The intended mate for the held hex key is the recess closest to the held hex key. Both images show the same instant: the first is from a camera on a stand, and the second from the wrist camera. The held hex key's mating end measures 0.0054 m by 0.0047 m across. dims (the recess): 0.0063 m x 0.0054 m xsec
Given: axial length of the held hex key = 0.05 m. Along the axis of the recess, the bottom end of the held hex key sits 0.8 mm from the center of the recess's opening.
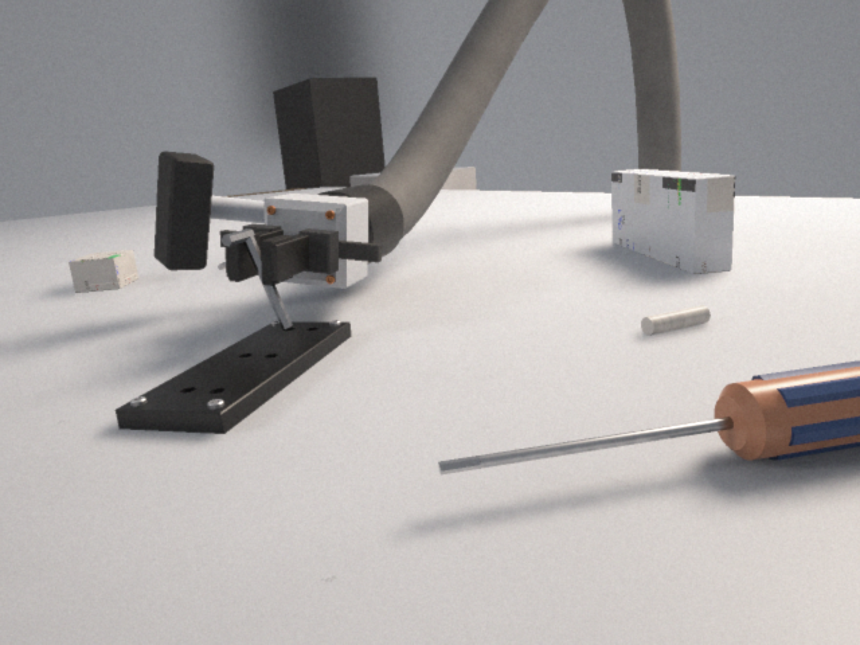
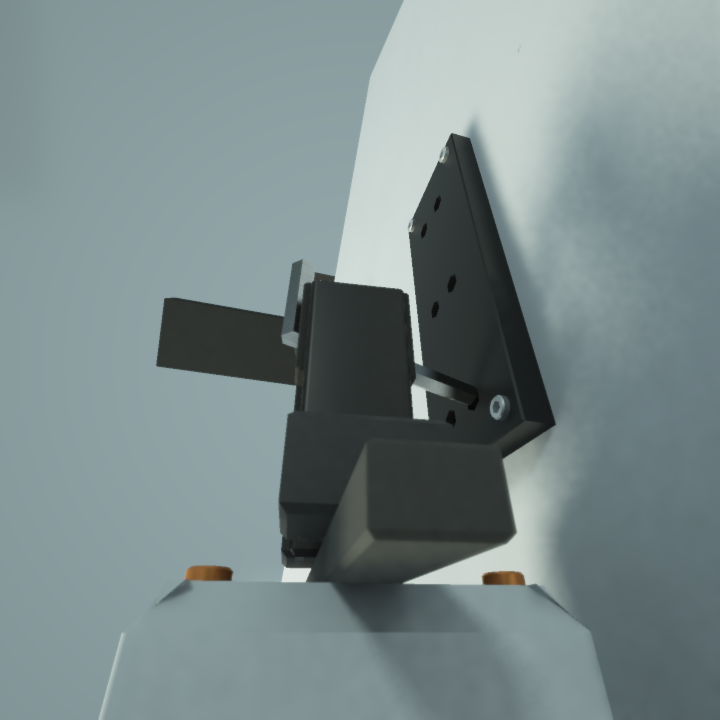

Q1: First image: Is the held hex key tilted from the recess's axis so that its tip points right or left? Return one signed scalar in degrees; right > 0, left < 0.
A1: +15.5
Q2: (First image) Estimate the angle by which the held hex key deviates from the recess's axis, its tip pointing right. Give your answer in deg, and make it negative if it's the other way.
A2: +15.5
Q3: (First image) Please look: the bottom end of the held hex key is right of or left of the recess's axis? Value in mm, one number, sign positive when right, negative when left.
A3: -1
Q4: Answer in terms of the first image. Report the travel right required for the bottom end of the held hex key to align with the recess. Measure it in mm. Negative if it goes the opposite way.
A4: +1
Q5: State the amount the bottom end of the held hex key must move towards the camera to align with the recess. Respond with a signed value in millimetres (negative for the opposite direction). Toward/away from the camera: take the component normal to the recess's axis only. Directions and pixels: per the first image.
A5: -1
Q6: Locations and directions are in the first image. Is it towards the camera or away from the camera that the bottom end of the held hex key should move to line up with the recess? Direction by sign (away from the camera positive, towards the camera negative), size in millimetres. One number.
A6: +1
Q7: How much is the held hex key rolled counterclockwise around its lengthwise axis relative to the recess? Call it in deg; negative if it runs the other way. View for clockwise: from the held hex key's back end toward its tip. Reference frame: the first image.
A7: -1.2
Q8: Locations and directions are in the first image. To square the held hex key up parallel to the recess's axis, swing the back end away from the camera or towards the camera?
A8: Towards
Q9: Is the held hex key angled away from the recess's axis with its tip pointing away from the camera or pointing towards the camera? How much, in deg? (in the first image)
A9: 8.5° towards
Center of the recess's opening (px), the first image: (289, 329)
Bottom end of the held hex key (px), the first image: (287, 328)
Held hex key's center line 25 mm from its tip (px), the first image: (266, 279)
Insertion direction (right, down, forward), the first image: [0.08, 0.96, 0.26]
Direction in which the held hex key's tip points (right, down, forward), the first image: [0.37, 0.91, 0.17]
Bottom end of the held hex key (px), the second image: (469, 395)
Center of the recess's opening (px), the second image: (472, 399)
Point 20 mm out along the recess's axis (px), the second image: (396, 388)
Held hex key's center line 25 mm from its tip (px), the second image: (388, 364)
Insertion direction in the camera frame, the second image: [0.96, 0.15, 0.22]
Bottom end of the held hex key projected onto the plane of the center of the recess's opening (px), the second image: (472, 396)
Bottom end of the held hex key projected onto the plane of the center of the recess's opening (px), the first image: (288, 329)
